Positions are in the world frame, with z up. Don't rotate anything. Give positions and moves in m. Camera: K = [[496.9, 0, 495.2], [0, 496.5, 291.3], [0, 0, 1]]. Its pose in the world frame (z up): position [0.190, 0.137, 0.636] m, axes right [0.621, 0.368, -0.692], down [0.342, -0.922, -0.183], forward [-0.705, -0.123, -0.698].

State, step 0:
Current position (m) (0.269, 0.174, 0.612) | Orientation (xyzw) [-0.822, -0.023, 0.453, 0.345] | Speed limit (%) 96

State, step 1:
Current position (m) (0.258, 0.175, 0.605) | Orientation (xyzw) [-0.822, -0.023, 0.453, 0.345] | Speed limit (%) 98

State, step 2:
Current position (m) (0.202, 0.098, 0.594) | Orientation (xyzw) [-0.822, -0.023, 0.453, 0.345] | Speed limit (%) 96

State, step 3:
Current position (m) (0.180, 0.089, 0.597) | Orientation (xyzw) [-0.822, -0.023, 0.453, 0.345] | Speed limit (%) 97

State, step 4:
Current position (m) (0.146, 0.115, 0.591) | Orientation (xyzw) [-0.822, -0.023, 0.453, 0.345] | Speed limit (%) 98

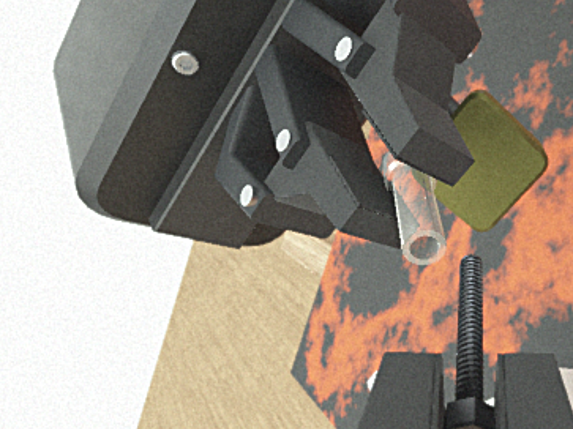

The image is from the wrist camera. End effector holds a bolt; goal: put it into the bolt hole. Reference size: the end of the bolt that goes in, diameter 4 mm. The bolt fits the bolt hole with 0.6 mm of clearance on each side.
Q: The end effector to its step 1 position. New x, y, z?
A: (0.258, 0.175, 0.605)
